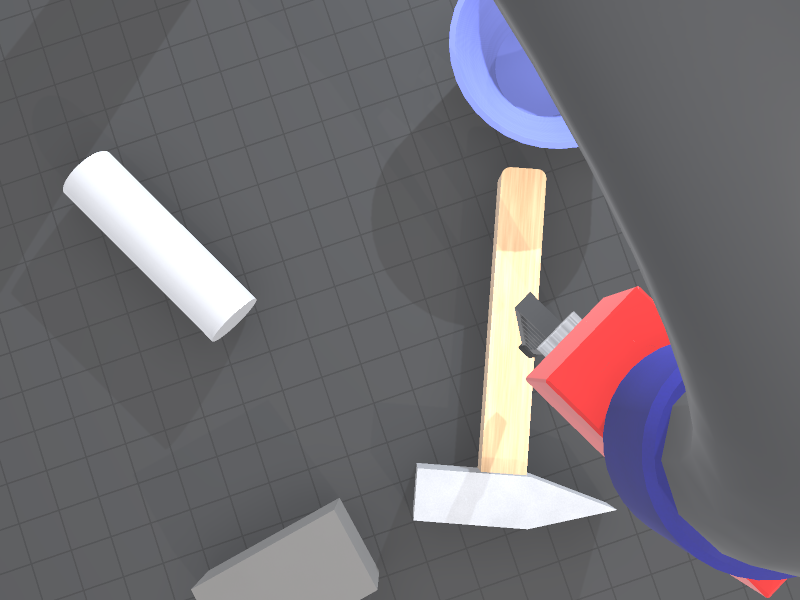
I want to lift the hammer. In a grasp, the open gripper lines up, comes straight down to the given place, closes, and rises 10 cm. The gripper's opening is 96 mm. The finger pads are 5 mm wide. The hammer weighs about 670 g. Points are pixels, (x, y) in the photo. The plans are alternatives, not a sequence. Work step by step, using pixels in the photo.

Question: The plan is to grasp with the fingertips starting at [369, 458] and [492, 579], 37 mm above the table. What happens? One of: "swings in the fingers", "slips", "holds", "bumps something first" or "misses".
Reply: Way in: clear.
Between the pads: nothing. They close 8 mm short of it.
Answer: misses

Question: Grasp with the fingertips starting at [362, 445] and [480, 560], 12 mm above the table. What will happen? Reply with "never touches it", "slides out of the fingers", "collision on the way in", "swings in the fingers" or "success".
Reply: Way in: clear.
The fingers overlap it by 17 mm from their tips.
They meet a corner or a slope.
That's too steep for friction to hold.
Answer: slides out of the fingers
